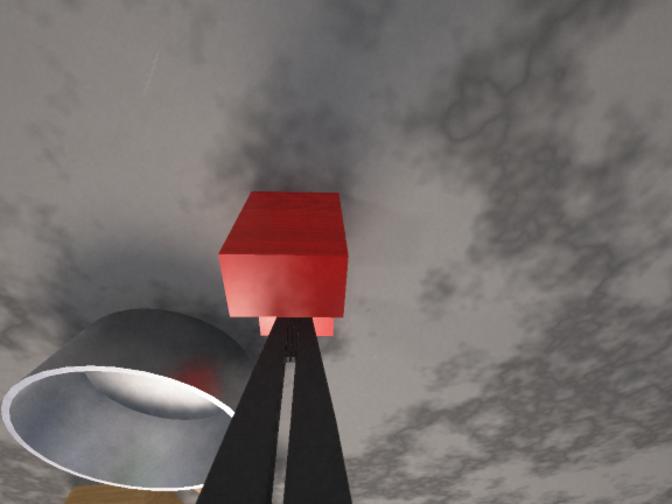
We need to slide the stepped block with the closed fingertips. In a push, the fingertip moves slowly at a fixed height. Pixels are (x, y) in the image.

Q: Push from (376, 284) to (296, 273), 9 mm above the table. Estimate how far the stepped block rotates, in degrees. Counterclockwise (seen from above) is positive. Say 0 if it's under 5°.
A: -31

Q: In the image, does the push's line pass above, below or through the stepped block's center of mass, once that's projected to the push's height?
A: Below it

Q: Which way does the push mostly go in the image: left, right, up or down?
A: left
